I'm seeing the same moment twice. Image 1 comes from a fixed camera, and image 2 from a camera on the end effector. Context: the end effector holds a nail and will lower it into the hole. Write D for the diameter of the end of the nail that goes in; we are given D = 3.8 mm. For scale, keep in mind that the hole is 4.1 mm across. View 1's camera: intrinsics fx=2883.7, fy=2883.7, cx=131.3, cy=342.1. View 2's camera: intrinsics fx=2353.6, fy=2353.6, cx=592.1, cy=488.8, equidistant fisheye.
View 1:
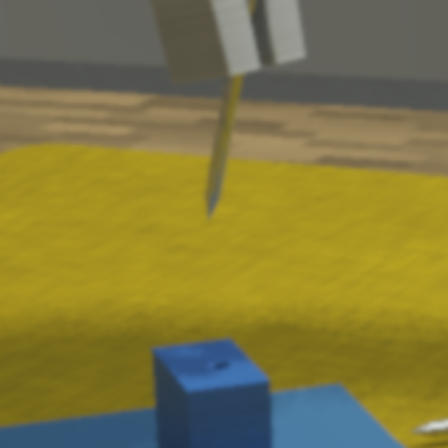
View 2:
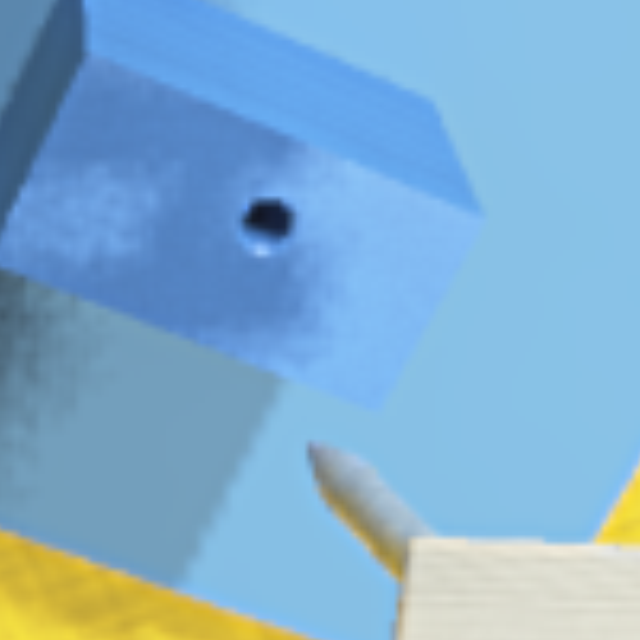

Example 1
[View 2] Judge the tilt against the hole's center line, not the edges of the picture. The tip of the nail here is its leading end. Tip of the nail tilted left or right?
Left

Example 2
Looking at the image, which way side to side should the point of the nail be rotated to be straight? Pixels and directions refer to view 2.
Right
